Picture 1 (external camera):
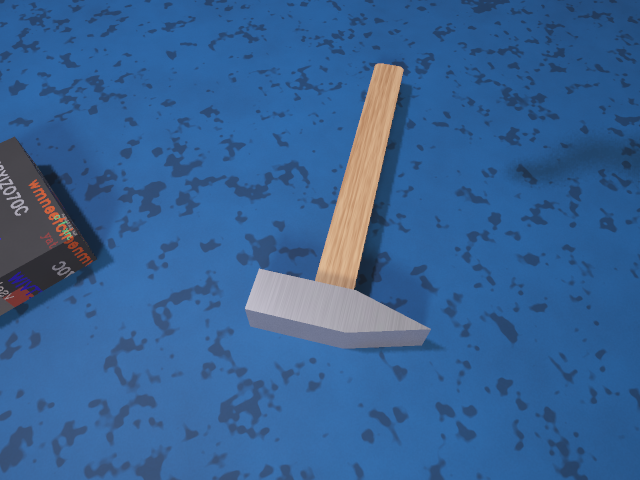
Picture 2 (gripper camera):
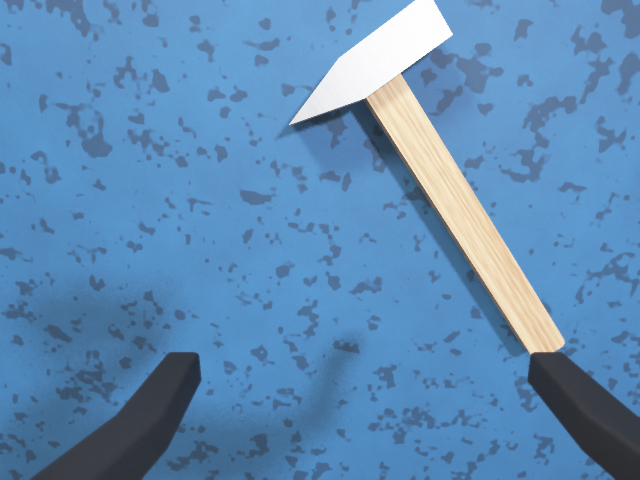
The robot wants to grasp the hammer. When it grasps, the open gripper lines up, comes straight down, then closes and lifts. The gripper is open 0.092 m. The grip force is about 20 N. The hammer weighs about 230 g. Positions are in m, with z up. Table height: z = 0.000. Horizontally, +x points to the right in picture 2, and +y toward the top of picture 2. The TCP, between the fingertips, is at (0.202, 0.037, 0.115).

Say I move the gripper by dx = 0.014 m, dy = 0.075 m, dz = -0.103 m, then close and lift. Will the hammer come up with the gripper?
Yes
